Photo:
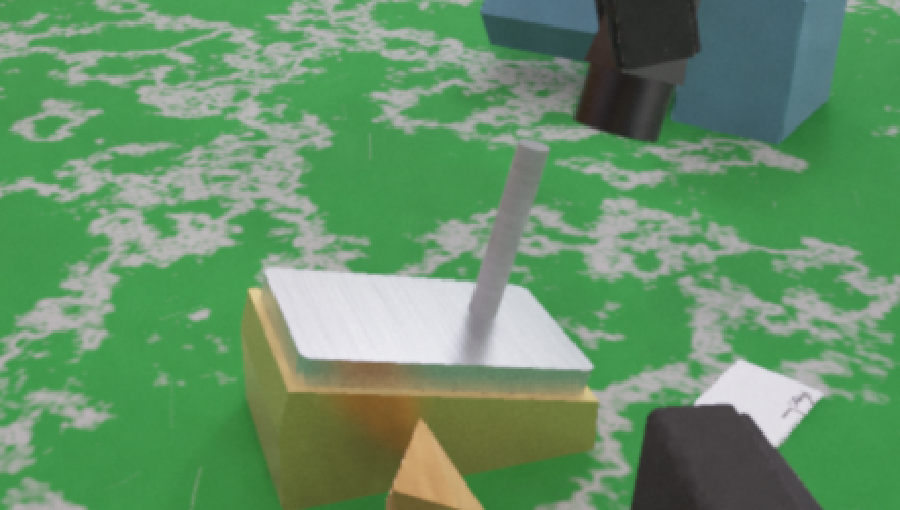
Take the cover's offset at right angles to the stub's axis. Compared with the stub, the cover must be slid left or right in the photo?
Left

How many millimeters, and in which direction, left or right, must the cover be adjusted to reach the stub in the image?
15 mm, left

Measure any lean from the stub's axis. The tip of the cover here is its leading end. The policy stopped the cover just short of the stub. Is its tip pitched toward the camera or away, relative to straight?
Its tip is pitched toward the camera.
